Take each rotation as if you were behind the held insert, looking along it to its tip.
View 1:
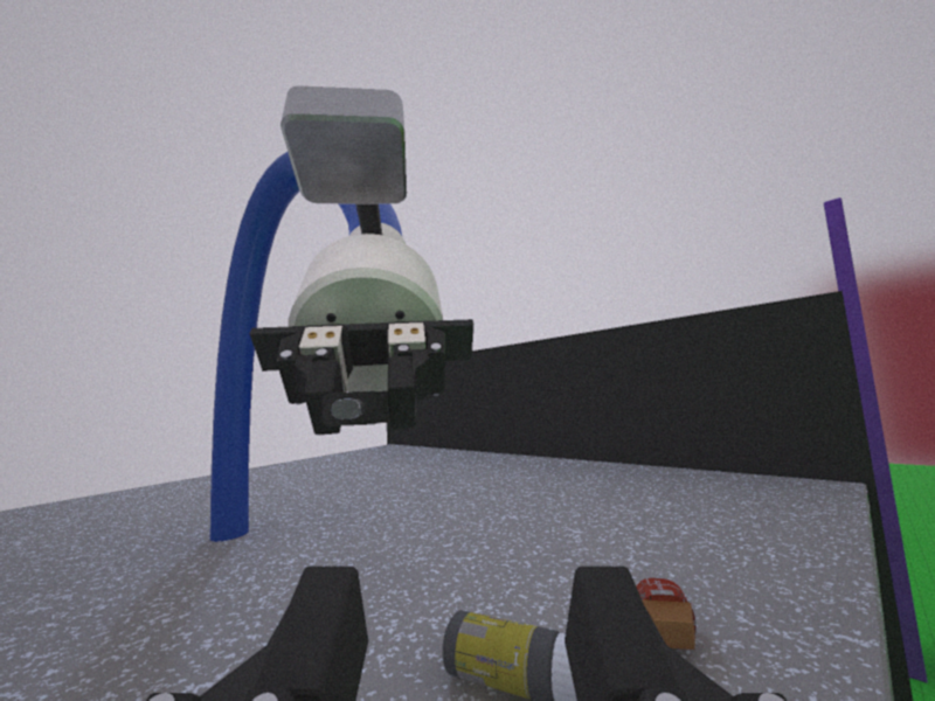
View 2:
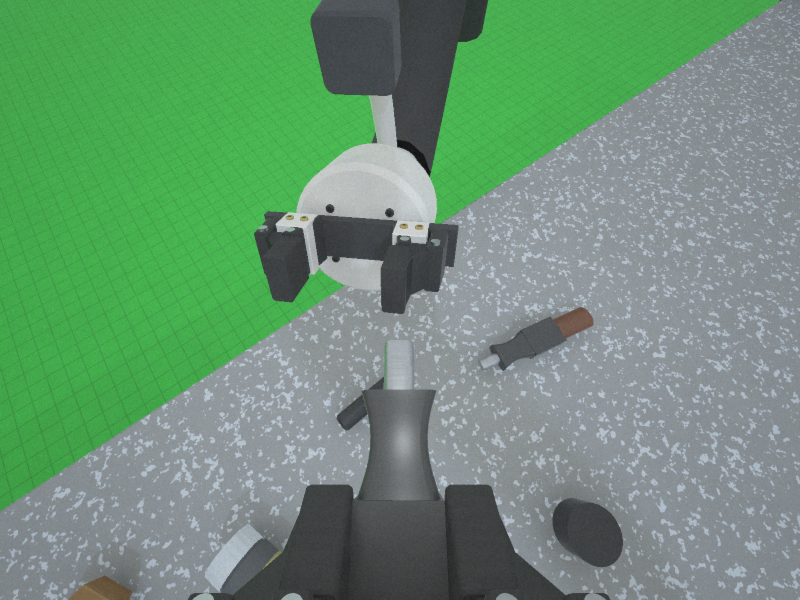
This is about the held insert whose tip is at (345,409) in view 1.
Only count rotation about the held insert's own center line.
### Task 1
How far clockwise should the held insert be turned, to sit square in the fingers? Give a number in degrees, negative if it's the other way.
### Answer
2
